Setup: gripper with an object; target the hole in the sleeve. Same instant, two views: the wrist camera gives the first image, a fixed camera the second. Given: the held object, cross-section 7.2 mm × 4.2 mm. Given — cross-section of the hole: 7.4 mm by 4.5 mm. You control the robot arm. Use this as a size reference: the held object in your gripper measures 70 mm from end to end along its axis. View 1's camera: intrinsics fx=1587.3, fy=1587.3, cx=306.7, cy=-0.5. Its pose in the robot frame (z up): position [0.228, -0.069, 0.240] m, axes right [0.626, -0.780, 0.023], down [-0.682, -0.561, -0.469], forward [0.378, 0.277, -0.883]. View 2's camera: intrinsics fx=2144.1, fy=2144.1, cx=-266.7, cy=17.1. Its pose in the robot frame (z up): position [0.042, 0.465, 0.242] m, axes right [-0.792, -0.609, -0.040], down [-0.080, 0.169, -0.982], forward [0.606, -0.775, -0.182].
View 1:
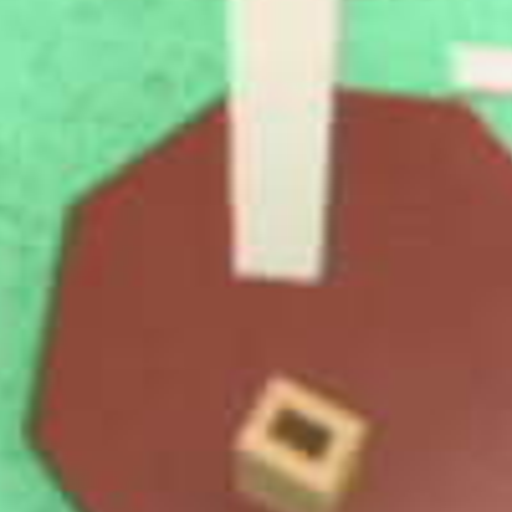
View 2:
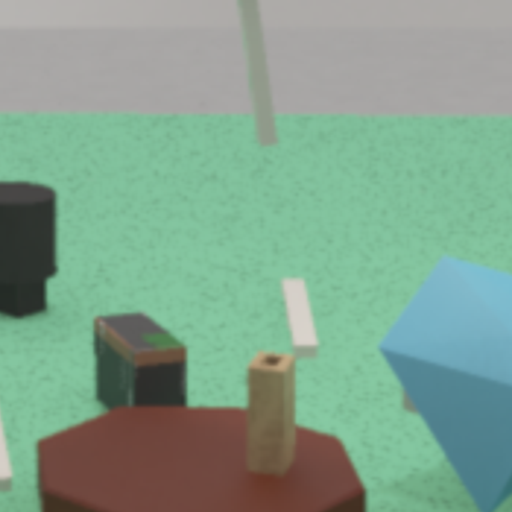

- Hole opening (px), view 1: (300, 433)
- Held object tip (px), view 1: (279, 254)
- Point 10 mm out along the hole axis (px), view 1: (302, 414)
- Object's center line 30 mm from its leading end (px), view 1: (282, 67)
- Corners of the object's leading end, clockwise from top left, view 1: (241, 229), (321, 236), (317, 279), (236, 272)
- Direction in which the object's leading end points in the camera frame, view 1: [-0.02, 0.59, 0.81]
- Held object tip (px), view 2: (267, 141)
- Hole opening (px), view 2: (271, 360)
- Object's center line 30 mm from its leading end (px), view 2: (251, 29)
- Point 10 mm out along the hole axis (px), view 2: (271, 324)
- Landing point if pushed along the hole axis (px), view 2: (266, 364)
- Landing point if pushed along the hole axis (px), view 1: (275, 415)
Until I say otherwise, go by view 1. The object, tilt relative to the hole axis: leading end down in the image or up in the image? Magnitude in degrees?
Down, 8°
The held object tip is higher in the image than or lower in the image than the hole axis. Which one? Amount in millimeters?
Higher, 2.2 mm
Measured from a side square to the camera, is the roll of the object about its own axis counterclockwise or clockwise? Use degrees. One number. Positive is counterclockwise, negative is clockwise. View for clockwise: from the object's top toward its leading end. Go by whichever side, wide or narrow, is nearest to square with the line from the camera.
-4
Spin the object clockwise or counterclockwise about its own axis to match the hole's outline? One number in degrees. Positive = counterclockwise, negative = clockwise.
-24
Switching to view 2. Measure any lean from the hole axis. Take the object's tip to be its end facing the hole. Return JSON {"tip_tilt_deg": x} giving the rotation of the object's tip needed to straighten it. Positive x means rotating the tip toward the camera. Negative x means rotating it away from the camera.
{"tip_tilt_deg": 2}
